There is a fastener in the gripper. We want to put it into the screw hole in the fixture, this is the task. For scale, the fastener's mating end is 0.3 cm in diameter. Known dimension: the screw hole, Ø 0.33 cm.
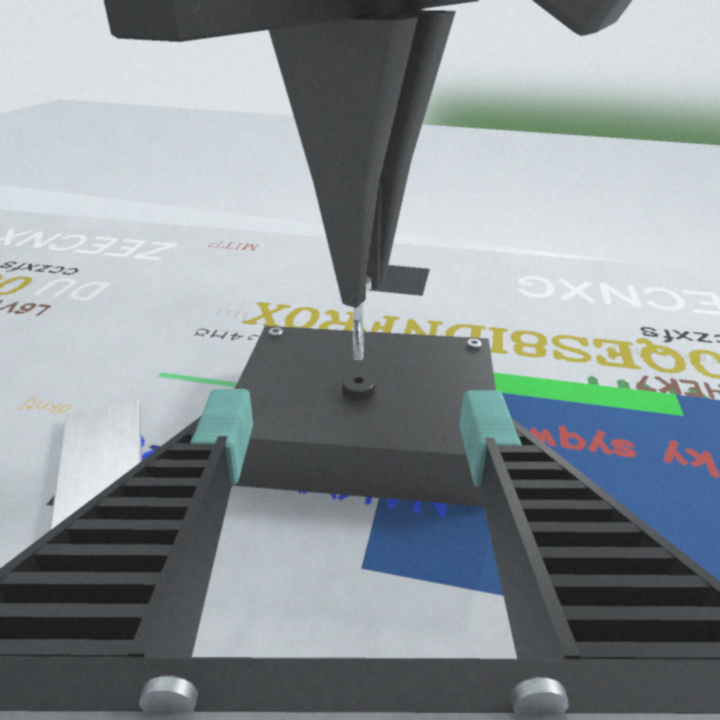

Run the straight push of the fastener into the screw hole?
Yes. It's lined up and straight, so guide it straight in.
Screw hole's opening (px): (358, 380)
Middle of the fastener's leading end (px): (358, 357)
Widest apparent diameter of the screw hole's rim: 11 px
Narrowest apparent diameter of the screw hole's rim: 6 px
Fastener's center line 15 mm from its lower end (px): (358, 314)
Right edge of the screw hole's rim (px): (363, 380)
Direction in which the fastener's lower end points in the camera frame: [0.00, 0.82, 0.57]
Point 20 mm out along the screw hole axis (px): (358, 324)
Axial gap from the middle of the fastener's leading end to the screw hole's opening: 8.3 mm
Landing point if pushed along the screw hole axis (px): (358, 380)
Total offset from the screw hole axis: 0.0 mm
